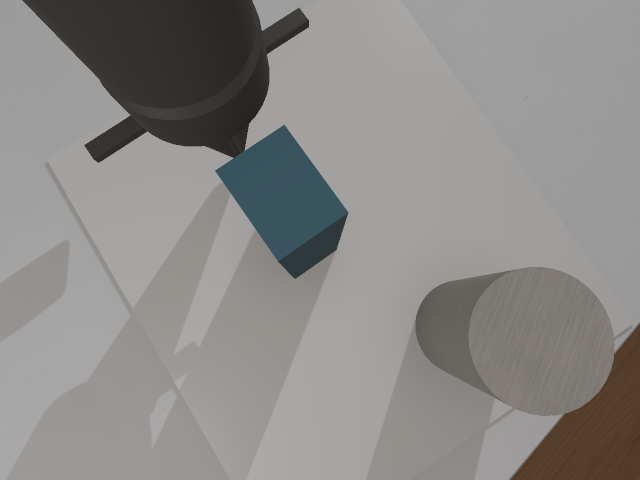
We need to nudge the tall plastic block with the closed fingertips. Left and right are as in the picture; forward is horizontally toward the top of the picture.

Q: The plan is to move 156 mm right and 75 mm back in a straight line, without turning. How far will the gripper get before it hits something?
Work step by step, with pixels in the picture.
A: Path of the gripper's tip: (235, 149) to (473, 261)
Height above the table: 15 mm to 15 mm
After 16 mm, the body of the gripper hits the tall plastic block at (266, 137).
Answer: About 16 mm
